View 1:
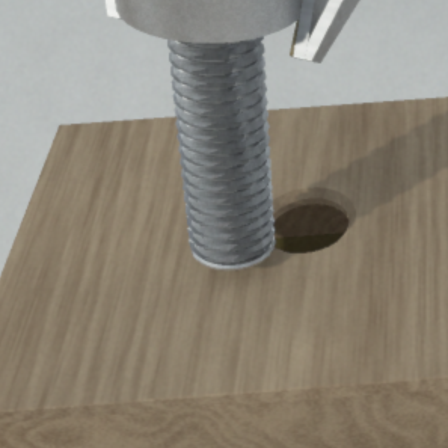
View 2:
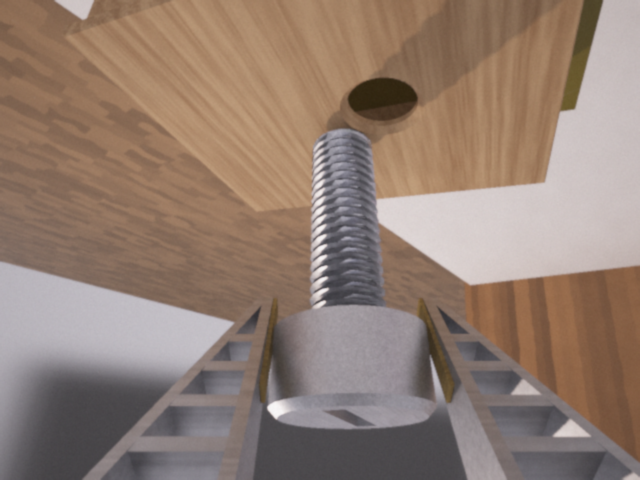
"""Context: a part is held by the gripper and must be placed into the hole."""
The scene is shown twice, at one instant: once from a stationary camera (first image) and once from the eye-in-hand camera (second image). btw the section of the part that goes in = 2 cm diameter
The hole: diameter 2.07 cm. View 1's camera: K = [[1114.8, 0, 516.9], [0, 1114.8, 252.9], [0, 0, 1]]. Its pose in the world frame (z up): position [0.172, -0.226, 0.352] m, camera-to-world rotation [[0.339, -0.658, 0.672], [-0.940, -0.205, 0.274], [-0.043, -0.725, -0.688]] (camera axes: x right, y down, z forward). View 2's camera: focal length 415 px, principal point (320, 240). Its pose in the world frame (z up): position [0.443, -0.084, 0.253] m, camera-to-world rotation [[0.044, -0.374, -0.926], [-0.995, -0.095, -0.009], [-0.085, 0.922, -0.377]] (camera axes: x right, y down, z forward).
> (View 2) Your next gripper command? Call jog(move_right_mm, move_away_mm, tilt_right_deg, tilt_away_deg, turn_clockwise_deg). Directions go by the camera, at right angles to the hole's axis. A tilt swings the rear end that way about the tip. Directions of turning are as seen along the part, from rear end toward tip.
jog(11.6, -16.3, -5, 9, 0)
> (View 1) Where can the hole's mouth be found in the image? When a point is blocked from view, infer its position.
(306, 219)
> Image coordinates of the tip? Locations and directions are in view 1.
(233, 247)
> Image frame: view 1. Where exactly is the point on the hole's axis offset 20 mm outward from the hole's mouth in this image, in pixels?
(291, 156)
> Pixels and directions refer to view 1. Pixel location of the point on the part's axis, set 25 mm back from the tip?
(225, 158)
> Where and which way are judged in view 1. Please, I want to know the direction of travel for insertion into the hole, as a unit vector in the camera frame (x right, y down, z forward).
[0.04, 0.72, 0.69]
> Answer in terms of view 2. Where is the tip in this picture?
(342, 148)
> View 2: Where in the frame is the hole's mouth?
(381, 108)
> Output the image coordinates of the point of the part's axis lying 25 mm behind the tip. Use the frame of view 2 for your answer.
(344, 211)
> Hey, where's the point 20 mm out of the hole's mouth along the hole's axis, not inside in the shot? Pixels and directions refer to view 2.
(379, 167)
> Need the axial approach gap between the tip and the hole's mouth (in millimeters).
3.2
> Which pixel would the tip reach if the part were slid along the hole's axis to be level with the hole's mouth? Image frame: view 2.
(342, 140)
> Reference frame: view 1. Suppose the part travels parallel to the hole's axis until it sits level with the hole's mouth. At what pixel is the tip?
(235, 257)
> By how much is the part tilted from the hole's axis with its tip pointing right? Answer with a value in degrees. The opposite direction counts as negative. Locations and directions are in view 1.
-9
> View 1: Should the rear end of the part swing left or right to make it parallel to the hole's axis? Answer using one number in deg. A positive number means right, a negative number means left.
-9
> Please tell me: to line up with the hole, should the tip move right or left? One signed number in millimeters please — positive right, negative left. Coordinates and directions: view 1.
18.5
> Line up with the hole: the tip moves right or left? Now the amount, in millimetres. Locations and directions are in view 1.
18.5 mm right
